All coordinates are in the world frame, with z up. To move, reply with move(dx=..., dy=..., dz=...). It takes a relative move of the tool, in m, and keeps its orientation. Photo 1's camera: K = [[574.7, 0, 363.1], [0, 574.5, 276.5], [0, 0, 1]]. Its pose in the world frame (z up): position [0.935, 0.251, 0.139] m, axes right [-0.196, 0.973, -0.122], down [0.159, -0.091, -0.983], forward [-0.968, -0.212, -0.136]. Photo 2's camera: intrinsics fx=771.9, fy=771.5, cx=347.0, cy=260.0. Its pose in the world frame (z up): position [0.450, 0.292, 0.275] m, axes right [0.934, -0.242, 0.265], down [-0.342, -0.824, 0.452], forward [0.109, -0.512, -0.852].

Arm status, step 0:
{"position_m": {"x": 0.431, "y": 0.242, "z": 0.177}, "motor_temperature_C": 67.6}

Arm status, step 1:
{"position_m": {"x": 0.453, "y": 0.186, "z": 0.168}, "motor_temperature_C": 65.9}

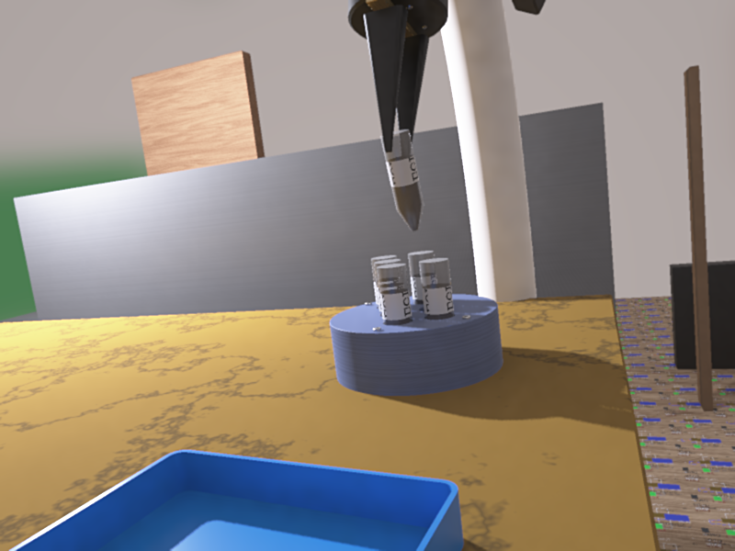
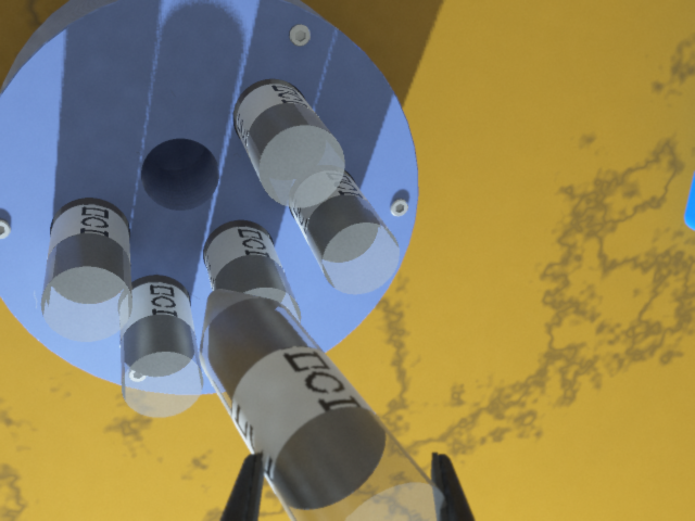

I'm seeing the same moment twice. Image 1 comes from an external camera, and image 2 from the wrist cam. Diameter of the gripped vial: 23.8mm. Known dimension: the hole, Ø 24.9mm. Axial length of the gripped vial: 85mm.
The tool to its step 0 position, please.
move(dx=-0.022, dy=0.056, dz=0.009)
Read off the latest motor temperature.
65.9 C
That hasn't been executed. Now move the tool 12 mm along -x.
move(dx=-0.012, dy=0.000, dz=0.000)
